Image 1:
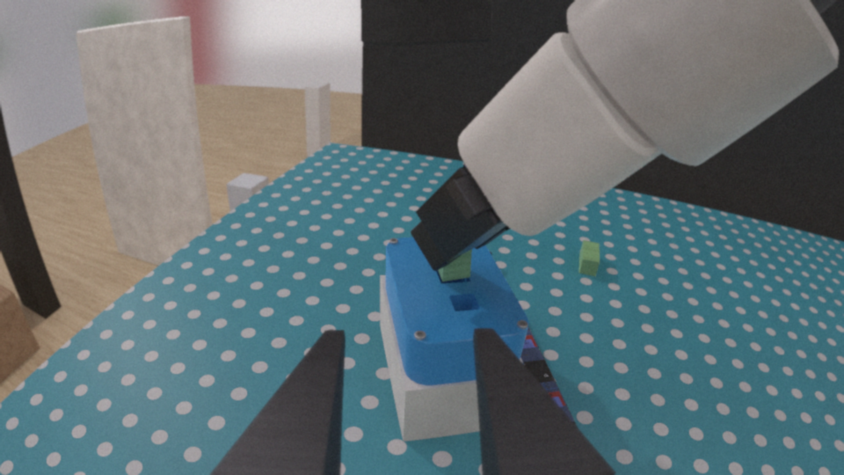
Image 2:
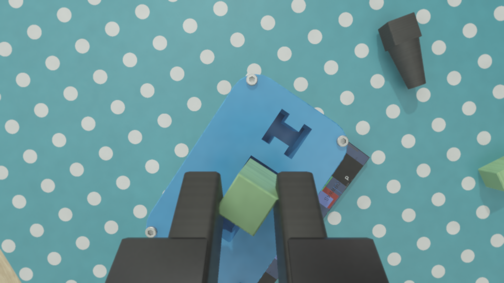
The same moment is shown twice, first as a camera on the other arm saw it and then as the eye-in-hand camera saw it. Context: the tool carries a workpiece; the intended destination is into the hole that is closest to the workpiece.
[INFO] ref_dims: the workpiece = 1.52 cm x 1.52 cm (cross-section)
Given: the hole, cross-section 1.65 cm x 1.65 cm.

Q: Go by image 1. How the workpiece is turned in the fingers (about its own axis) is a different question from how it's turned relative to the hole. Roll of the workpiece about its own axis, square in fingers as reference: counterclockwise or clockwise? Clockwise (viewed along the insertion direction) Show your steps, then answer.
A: Across its tip, its midline runs from (440, 273) to (465, 269)
Square in the fingers, that would run from (443, 277) to (461, 265)
So it's rolled about 32° clockwise
Final answer: Clockwise
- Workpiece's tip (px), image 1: (452, 271)
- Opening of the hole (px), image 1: (452, 274)
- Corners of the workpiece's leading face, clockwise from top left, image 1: (436, 265), (461, 261), (468, 277), (443, 281)
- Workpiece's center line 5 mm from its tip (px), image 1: (452, 264)
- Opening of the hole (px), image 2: (255, 179)
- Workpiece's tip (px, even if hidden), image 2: (255, 180)
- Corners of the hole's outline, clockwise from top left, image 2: (251, 155), (280, 174), (260, 203), (231, 184)
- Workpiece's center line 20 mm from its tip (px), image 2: (250, 192)
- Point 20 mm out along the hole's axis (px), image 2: (256, 190)
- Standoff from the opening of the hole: 1.9 mm
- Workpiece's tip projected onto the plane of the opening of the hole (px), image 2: (255, 179)
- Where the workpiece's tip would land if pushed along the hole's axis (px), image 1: (452, 274)
